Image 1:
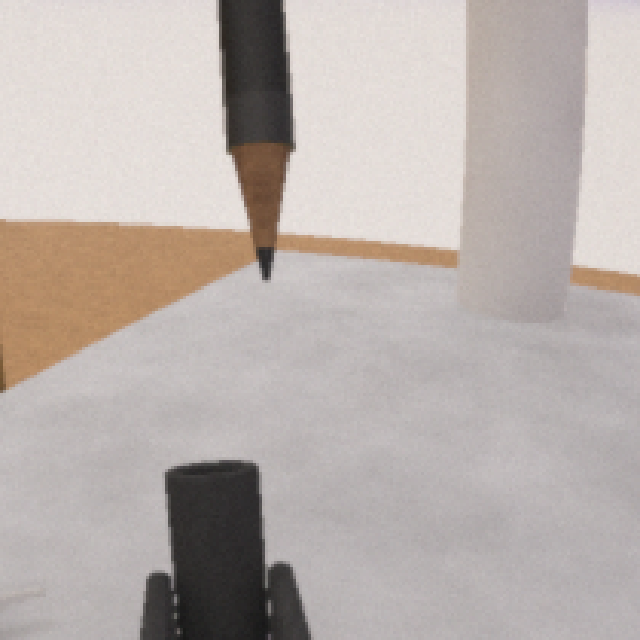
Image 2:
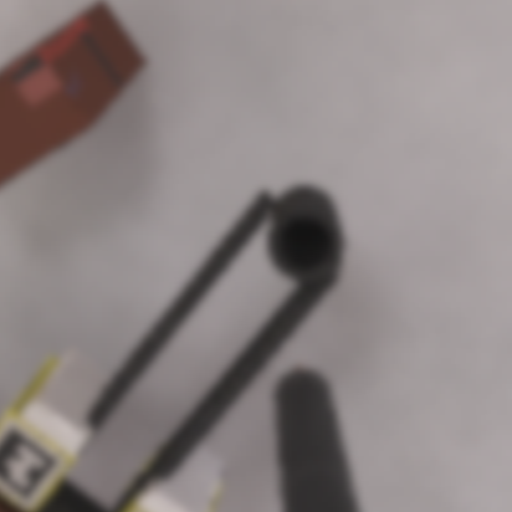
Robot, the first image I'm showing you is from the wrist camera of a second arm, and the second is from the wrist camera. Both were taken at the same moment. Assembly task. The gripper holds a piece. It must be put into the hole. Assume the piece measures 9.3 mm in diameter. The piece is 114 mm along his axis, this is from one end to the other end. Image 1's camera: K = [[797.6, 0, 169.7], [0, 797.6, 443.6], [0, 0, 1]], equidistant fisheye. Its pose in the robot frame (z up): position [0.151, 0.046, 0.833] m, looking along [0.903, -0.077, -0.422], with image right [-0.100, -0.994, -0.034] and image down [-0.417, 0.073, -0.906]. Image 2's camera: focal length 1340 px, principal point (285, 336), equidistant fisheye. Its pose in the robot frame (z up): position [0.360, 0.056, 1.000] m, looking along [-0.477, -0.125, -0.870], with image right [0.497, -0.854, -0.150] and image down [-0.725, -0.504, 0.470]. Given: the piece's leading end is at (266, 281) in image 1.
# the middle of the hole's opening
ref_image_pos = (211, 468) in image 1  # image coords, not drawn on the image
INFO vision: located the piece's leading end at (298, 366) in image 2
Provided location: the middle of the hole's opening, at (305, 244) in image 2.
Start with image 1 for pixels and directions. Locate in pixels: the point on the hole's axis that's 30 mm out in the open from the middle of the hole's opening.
(194, 268)

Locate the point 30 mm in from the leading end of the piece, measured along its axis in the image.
(255, 65)

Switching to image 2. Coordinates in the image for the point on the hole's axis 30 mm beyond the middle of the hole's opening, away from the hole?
(306, 270)

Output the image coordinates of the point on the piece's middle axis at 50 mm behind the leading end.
(313, 466)

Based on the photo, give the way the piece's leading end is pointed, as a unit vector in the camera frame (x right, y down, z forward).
[-0.03, -0.24, 0.97]

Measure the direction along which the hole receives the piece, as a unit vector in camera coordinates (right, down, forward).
[0.01, -0.21, 0.98]

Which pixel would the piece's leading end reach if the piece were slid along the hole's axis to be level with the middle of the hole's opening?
(297, 333)

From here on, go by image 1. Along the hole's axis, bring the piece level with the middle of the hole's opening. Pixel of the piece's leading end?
(281, 478)

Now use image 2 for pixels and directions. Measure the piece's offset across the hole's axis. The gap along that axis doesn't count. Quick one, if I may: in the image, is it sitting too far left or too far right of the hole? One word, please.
left

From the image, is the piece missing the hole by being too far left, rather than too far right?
Yes

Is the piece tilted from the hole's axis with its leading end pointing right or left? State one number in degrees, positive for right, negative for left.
-2

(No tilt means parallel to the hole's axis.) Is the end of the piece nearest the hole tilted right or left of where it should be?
left

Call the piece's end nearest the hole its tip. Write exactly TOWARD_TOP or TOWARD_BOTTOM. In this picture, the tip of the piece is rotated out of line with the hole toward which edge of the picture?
TOWARD_TOP

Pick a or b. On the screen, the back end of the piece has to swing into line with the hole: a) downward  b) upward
b

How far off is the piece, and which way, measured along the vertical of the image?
16.7 mm toward the bottom

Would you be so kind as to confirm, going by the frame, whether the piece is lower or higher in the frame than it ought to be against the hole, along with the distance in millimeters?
Lower, 16.7 mm
